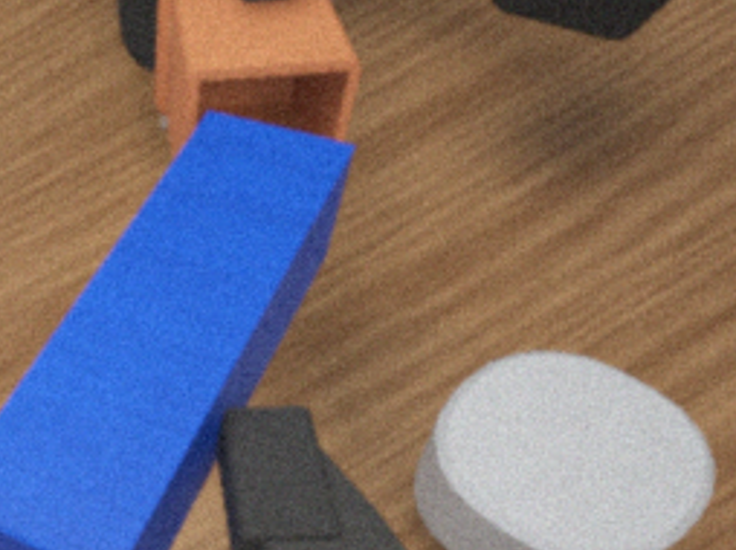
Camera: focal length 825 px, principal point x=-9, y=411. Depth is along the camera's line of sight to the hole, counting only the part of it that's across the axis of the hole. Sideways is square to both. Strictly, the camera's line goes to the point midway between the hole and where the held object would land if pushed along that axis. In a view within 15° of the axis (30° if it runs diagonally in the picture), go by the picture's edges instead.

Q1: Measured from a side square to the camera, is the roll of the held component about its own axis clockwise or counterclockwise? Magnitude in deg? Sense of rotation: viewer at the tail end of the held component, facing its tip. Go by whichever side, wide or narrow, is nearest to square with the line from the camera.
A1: counterclockwise, 17°
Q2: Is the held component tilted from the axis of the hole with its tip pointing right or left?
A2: right
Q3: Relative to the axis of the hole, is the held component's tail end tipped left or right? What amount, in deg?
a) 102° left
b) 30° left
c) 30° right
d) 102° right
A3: b
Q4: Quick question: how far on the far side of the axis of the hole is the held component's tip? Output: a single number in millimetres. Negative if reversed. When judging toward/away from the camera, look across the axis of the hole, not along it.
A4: -2
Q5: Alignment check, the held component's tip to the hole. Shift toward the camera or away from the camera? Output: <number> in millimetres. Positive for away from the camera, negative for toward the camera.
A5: 2
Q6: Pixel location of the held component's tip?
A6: x=270, y=183
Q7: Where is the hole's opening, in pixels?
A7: x=263, y=141
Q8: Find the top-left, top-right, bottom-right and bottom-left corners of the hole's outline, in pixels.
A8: x=199, y=80, x=350, y=70, x=321, y=195, x=188, y=202
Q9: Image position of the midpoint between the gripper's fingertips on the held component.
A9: x=91, y=430
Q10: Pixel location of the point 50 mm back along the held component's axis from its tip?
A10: x=91, y=480
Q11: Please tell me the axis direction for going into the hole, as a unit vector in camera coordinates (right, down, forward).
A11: [0.06, -0.75, 0.66]
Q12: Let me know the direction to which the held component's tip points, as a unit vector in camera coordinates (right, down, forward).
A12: [0.52, -0.75, 0.41]
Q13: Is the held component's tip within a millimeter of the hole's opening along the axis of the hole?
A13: no
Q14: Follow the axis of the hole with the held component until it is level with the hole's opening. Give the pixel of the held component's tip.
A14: x=256, y=133
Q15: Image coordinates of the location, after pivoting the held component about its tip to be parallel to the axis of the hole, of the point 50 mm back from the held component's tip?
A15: x=356, y=494
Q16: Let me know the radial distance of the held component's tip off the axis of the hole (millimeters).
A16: 2 mm
